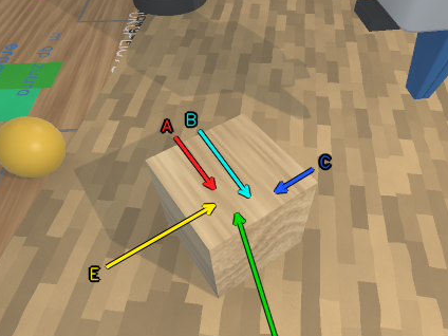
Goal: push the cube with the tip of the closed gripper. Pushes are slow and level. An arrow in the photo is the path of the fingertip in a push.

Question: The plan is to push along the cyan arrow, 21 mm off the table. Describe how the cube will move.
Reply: It slides, and turns clockwise by about 35° (seen from above).
